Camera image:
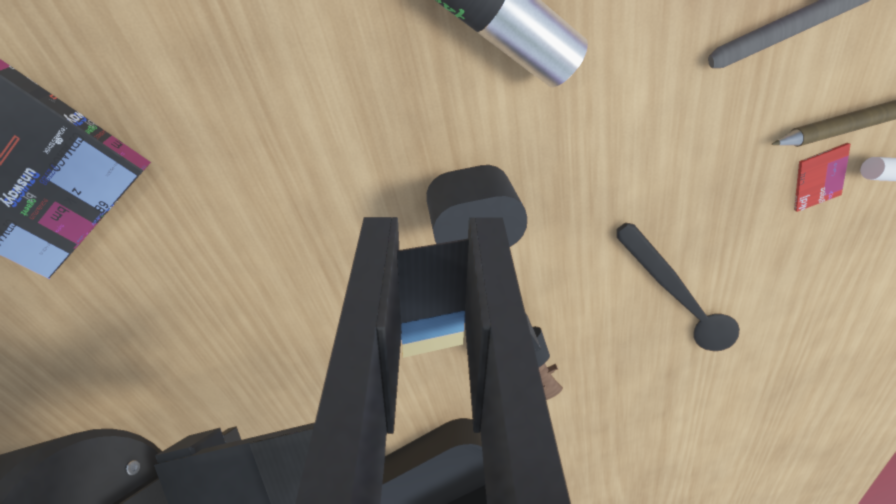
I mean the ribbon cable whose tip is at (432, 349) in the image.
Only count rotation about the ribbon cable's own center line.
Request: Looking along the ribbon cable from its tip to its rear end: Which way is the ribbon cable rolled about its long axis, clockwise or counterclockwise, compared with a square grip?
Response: clockwise
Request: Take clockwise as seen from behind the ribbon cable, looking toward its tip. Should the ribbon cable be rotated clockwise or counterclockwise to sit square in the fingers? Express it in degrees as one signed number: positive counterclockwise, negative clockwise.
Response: -16
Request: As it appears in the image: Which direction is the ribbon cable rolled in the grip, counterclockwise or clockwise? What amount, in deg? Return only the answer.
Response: counterclockwise, 16°
